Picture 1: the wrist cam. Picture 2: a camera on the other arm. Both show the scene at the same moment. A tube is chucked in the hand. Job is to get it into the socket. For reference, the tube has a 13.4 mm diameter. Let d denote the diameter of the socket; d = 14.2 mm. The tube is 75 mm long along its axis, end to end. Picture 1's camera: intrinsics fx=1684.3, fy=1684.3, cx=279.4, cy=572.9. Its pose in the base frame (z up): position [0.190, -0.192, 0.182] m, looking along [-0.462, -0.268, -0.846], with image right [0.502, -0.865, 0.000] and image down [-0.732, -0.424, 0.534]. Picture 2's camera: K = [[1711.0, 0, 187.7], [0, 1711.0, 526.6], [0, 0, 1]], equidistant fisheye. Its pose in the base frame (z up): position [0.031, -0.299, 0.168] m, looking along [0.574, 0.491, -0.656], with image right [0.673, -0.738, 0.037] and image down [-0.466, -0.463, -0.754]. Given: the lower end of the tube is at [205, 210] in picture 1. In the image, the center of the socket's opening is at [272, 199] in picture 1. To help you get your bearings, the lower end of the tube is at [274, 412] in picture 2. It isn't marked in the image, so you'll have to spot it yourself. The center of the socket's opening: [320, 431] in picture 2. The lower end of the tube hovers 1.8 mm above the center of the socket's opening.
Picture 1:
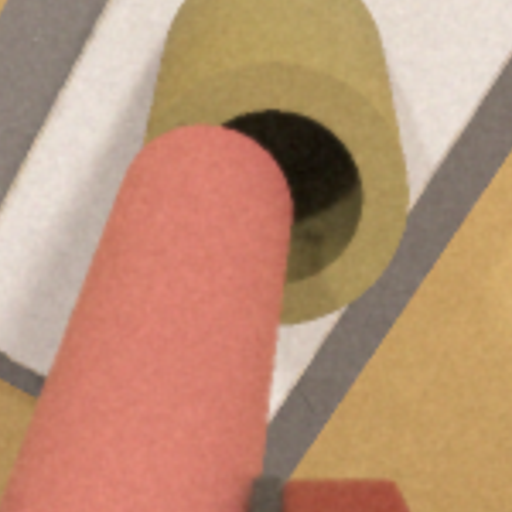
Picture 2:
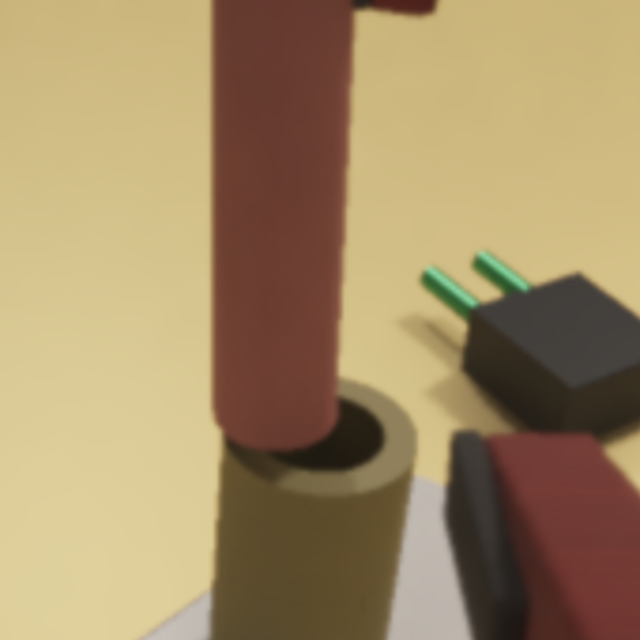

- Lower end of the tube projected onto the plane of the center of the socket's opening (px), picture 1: [205, 202]
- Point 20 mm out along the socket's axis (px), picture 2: [337, 274]
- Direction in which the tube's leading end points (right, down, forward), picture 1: [0.05, -0.53, 0.85]
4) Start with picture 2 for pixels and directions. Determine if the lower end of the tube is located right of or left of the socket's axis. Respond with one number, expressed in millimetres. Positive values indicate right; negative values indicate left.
-5.1
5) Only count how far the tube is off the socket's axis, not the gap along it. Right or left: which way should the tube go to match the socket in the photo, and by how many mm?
Right, 5.1 mm
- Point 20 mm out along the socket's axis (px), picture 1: [270, 302]
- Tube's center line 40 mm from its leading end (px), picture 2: [282, 71]
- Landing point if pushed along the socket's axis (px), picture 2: [273, 425]
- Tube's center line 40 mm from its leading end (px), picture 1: [144, 456]
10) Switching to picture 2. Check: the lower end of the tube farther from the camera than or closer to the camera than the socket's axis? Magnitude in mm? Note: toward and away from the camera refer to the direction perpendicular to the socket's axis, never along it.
Farther, 0.3 mm
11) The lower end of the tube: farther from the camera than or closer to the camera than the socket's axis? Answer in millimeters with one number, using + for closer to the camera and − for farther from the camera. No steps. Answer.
-0.3
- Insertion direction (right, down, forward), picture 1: [0.00, -0.53, 0.85]
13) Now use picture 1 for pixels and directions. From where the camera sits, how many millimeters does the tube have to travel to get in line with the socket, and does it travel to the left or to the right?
5.1 mm, to the right
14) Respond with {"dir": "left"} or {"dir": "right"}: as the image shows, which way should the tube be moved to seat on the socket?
{"dir": "right"}
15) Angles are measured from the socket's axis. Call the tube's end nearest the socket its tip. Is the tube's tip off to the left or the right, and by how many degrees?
The right, 3°
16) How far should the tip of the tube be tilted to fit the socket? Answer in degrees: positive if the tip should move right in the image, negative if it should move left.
-3°
